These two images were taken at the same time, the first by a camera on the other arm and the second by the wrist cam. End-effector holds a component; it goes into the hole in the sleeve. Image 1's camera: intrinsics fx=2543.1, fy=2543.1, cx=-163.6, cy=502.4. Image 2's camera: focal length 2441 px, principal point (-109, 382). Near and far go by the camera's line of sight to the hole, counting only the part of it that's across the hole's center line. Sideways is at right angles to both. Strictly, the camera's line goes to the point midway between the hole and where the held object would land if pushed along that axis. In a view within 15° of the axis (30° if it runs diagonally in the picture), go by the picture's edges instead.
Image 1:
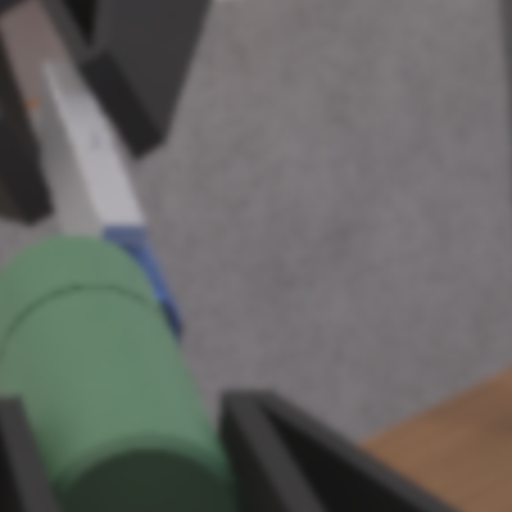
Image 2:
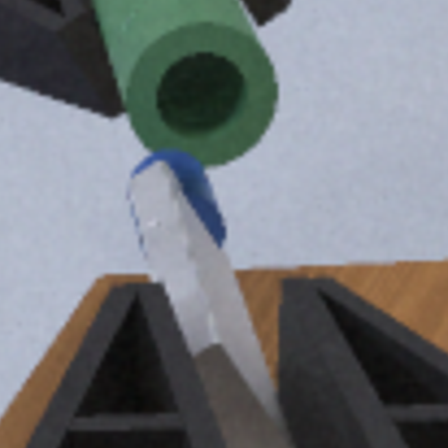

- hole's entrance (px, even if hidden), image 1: (69, 317)
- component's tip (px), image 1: (139, 333)
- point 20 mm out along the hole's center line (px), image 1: (39, 226)
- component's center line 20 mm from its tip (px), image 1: (103, 232)
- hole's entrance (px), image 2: (201, 96)
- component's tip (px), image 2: (168, 187)
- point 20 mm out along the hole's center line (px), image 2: (234, 177)
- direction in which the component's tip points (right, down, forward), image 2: [0.02, -0.36, 0.93]
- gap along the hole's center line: 0.0050 m
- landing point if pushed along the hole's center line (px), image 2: (161, 167)
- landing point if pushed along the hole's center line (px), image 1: (149, 358)

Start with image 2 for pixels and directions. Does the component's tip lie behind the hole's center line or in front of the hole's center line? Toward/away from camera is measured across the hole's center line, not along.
behind

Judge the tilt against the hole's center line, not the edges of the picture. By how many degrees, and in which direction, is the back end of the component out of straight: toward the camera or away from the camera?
3°, toward the camera

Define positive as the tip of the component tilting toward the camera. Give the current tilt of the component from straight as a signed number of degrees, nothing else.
-3

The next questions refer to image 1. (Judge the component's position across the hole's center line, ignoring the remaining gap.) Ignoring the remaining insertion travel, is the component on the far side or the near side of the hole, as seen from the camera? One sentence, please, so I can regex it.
It is on the far side.
